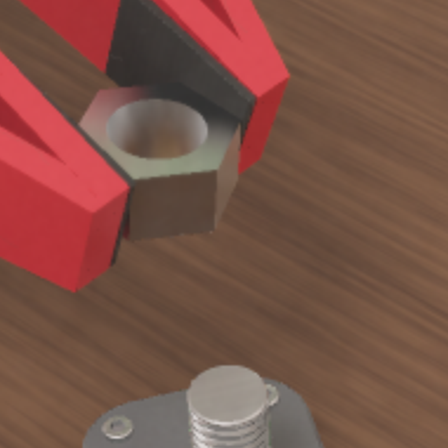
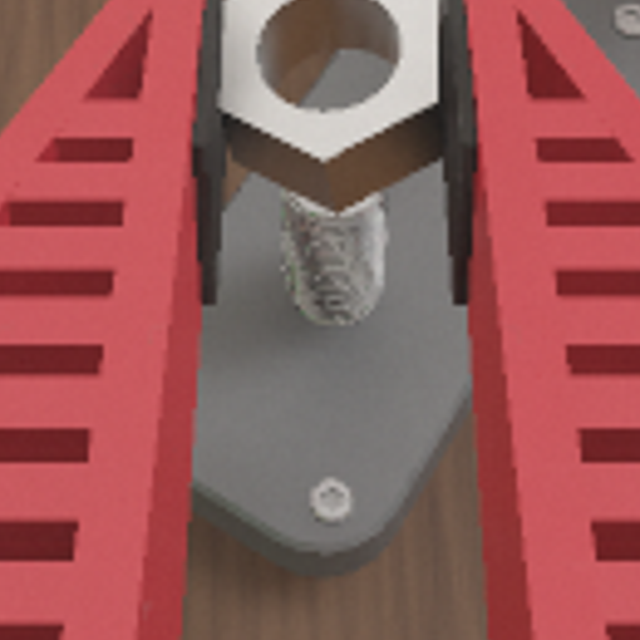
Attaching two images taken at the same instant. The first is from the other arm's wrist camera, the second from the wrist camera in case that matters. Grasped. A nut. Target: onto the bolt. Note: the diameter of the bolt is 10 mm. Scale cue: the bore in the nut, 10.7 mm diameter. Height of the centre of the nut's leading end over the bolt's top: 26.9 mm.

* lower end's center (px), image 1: (155, 192)
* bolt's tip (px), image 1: (227, 393)
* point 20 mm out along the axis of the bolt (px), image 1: (218, 271)
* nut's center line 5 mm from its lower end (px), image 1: (156, 155)
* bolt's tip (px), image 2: (334, 169)
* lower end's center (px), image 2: (340, 107)
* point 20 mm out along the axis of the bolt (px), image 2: (334, 56)
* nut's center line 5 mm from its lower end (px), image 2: (333, 73)
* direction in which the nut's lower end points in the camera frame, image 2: [0.11, 0.61, 0.79]
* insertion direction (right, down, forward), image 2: [0.00, 0.59, 0.81]
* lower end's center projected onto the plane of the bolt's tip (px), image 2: (340, 258)
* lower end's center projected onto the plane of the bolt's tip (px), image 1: (173, 360)
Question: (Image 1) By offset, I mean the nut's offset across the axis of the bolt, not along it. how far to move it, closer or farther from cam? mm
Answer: closer, 6.1 mm
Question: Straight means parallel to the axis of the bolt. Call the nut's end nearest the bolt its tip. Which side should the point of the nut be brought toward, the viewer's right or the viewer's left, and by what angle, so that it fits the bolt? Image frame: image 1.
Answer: The viewer's right, 5.7°
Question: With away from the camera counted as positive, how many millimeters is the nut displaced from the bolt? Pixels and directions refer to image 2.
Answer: -8.6 mm
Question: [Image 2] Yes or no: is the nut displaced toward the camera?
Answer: Yes
